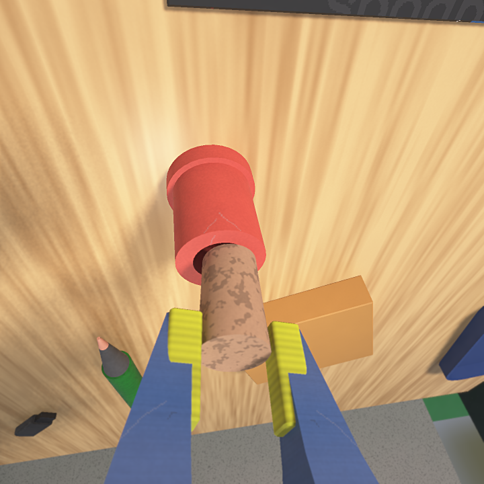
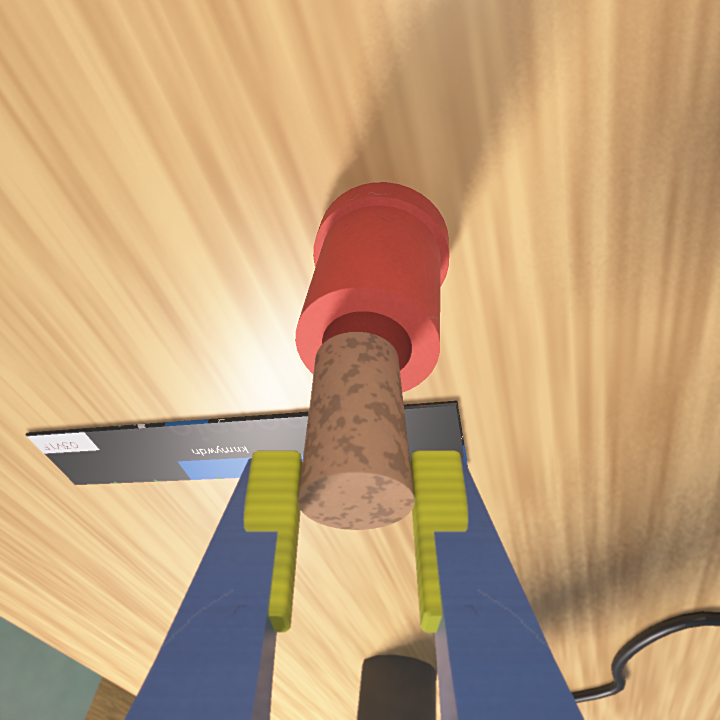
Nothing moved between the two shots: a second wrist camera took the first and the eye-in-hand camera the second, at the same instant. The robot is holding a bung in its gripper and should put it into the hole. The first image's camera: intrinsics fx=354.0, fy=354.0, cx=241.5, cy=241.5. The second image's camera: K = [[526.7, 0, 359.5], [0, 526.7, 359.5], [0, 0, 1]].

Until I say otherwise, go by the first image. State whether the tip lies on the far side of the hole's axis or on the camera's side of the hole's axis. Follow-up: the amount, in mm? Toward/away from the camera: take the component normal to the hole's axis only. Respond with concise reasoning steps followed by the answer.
The first image: tip at (229, 263), hole at (221, 261)
The second image: tip at (356, 362), hole at (366, 347)
Let g be the gap along the axis, d the offset away from the first image's camera, and s the offset to the right in the first image
s ≈ 2.3 mm
In the first image it looks 0.9 mm out along the axis: 0.8 g + 0.61 d - 0.01 s = 0.9
In the second image it looks 3.1 mm out along the axis: 0.67 g - 0.66 d + 0.35 s = 3.1
Solving: g = 2.1 mm, d = -1.3 mm
Answer: camera's side, 1.3 mm

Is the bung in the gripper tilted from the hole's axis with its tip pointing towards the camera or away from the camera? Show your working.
If it were straight, the bung would be seen about 53° from end-on
It's seen about 48° from end-on
Its rear end leans 53 - 48 = 5° towards the camera, so its tip points away from the camera
Answer: away

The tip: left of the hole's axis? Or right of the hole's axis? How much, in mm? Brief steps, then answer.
Tip at (229, 263), hole at (221, 261)
Gap along the axis ≈ 2.1 mm
Pushed straight in, it lands at (228, 257)
Its miss has a component of 7.6 px right
Scale that way ≈ 3.29 px/mm
Offset = 7.6 / 3.29 = 2.3 mm
Answer: right, 2.3 mm

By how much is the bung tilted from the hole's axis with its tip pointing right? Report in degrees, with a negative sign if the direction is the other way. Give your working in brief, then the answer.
Tip at (229, 263)
20 mm back along its center line: (232, 320)
If it were straight, that would be at (239, 323)
The difference has a component of 6.3 px left
At about 3.84 px/mm, that's 6.3 / 3.84 = 1.6 mm
Its rear end leans asin(1.6 / 20) = 5° that way, so its tip points right
Answer: 5

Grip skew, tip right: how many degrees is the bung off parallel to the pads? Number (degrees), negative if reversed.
0
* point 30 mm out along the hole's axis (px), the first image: (234, 355)
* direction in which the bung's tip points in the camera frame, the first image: [-0.06, -0.70, 0.72]
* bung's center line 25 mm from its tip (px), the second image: (356, 476)
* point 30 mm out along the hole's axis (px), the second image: (345, 479)
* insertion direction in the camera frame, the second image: [0.11, -0.68, 0.73]
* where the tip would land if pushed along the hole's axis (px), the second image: (358, 354)

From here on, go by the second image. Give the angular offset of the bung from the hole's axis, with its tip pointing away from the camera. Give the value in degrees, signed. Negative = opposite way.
-3
